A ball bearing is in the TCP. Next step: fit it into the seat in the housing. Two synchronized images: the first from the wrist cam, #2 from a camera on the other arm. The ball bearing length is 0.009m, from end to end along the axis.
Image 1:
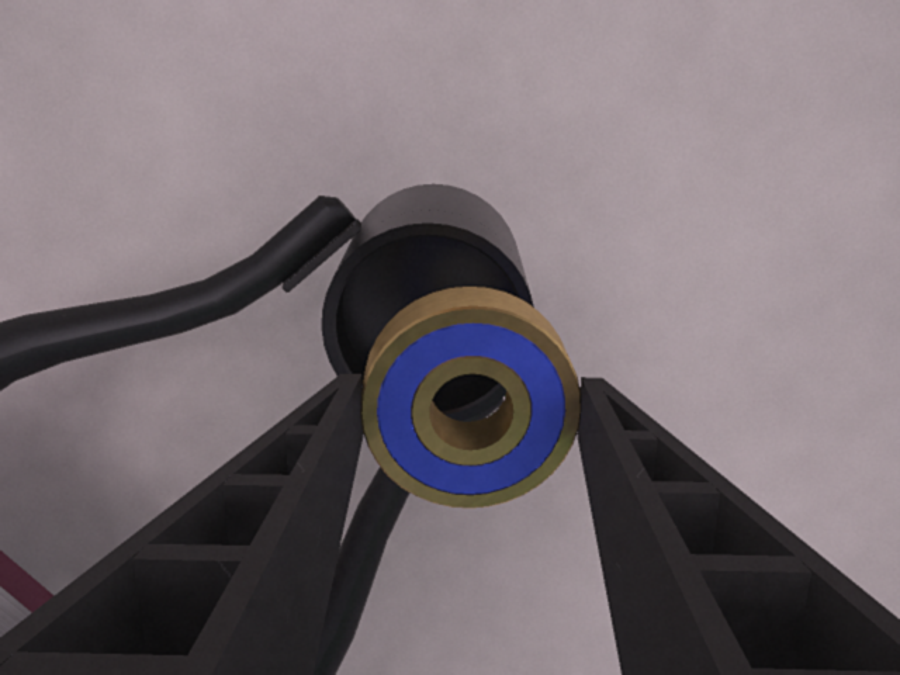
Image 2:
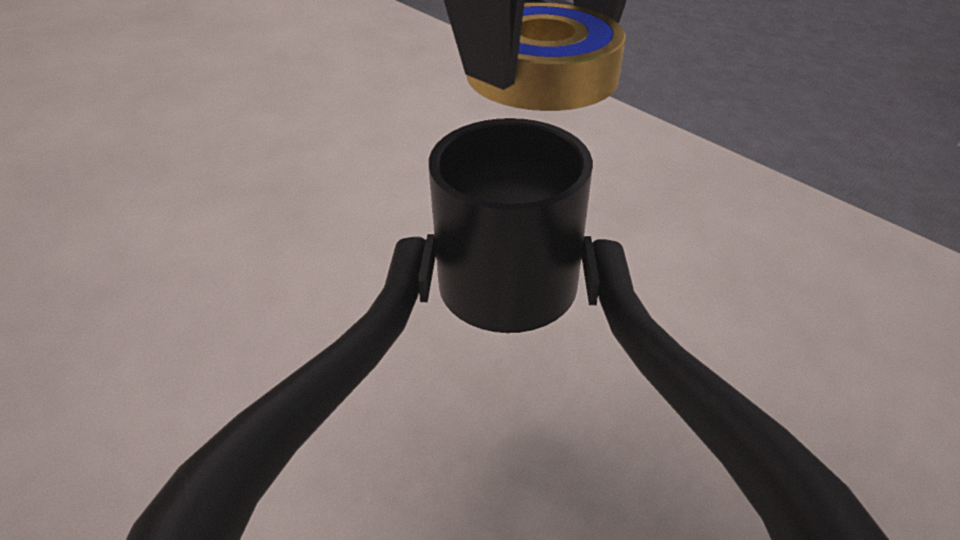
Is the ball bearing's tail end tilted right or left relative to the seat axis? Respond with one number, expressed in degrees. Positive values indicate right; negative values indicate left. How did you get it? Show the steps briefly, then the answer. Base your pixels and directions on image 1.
Leading end at x=468, y=386
10 mm back along its center line: x=472, y=416
If it were straight, that would be at x=469, y=416
The difference has a component of 2.9 px right
At about 7.78 px/mm, that's 2.9 / 7.78 = 0.4 mm
Its tail end leans asin(0.4 / 10) = 2° that way, so its leading end points left
Final answer: +2
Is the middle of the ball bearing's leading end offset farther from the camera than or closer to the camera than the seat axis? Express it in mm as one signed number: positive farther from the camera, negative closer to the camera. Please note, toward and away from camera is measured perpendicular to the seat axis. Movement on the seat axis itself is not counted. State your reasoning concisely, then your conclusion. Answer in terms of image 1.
Image 1: leading end at x=468, y=386, seat at x=428, y=328
Image 2: leading end at x=542, y=75, seat at x=510, y=159
Let g be the gap along the axis, d the offset away from image 1's camera, and s the offset to the right in image 1
s ≈ 6.1 mm
In image 1 it looks 7.5 mm out along the axis: 0.33 g + 0.94 d - 0.06 s = 7.5
In image 2 it looks 15.9 mm out along the axis: 0.84 g - 0.36 d + 0.41 s = 15.9
Solving: g = 17.0 mm, d = 2.4 mm
Final answer: +2.4
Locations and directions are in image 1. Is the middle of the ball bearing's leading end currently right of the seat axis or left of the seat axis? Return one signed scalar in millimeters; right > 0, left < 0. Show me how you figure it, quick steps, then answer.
Leading end at x=468, y=386, seat at x=428, y=328
Gap along the axis ≈ 17.0 mm
Pushed straight in, it lands at x=466, y=343
Its miss has a component of 38.3 px right
Scale that way ≈ 6.33 px/mm
Offset = 38.3 / 6.33 = 6.1 mm
Final answer: +6.1
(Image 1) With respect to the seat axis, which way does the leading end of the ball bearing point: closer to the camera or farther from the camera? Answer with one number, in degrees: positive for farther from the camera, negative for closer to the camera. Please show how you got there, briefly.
Leading end at x=468, y=386
10 mm back along its center line: x=472, y=416
If it were straight, that would be at x=469, y=416
The difference has a component of 0.2 px closer to the camera
At about 7.08 px/mm, that's 0.2 / 7.08 = 0.0 mm
Its tail end leans asin(0.0 / 10) = 0° that way
Final answer: 0
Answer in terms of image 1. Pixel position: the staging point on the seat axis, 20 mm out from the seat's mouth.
x=424, y=377
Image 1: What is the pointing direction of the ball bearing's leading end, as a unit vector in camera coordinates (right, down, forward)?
[-0.03, -0.34, 0.94]
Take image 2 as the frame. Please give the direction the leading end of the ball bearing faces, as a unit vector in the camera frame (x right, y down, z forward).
[-0.01, 0.75, 0.66]
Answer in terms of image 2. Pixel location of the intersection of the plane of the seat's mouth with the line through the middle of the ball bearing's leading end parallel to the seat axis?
x=537, y=151
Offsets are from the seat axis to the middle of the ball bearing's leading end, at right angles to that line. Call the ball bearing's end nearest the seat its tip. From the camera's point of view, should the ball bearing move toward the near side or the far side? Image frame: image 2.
Toward the near side.
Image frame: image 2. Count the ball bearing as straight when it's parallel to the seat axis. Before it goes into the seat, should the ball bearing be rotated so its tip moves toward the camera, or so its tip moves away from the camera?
It should be rotated so its tip moves away from the camera.
